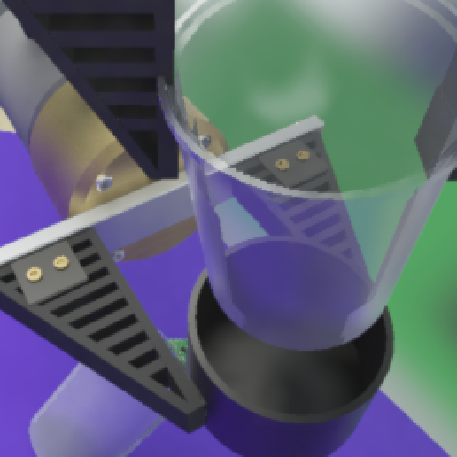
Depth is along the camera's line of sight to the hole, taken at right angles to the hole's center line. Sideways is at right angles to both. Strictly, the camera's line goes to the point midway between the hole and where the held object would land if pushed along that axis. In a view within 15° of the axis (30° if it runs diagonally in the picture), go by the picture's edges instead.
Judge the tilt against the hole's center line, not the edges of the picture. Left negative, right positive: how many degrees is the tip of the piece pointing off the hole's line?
4.1°
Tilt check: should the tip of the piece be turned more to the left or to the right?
left
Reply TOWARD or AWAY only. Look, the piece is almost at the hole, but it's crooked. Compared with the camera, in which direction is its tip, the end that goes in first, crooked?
AWAY
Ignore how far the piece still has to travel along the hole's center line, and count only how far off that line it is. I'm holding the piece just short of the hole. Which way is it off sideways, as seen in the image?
Left.
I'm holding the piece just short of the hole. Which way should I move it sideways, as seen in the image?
Right.
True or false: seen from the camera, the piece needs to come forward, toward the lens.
True
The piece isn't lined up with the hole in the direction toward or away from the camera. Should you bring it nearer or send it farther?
Nearer
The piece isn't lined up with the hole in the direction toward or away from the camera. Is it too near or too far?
Too far
